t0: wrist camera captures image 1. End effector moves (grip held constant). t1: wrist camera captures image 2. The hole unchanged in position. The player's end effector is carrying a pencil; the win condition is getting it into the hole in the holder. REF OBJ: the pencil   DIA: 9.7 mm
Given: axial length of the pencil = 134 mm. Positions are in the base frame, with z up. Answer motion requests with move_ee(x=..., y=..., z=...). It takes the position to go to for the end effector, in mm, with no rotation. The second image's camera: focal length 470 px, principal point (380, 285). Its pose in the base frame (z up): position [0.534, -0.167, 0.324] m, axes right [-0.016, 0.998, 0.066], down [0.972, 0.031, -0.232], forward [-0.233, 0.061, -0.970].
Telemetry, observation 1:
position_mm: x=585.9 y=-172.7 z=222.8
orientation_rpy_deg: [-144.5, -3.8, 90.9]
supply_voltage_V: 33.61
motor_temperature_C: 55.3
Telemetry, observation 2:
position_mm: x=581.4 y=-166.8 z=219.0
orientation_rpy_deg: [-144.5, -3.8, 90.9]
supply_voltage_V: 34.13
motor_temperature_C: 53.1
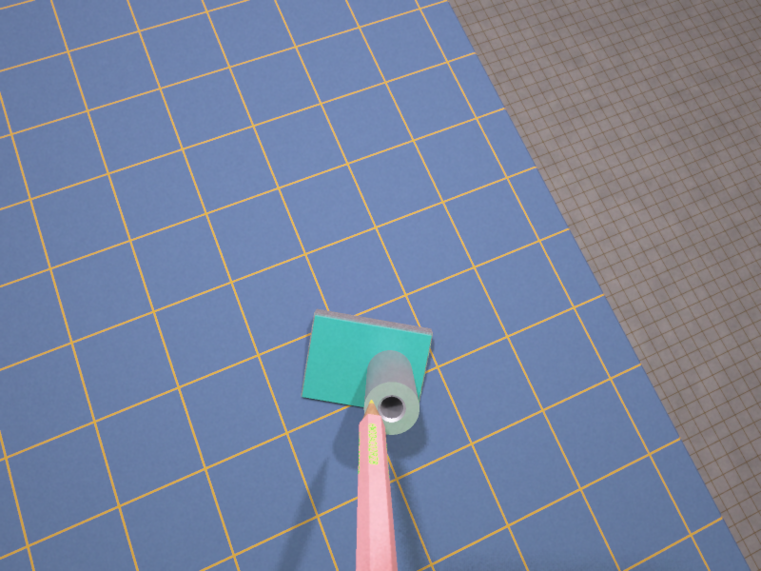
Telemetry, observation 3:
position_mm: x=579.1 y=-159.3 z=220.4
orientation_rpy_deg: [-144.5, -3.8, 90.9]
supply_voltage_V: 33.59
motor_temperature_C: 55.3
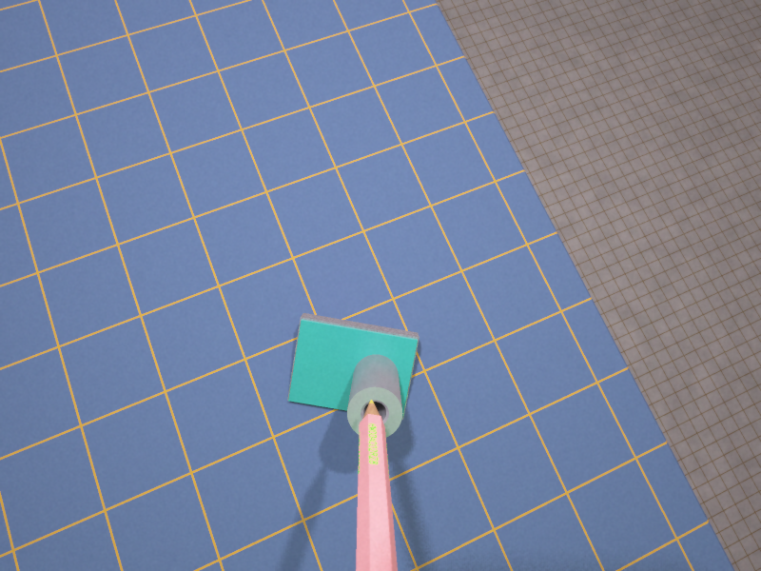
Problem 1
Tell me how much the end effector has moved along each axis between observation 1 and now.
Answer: x=-6.8 y=13.4 z=-2.4
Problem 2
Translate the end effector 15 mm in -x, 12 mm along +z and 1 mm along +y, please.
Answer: move_ee(x=564.1, y=-158.3, z=232.4)
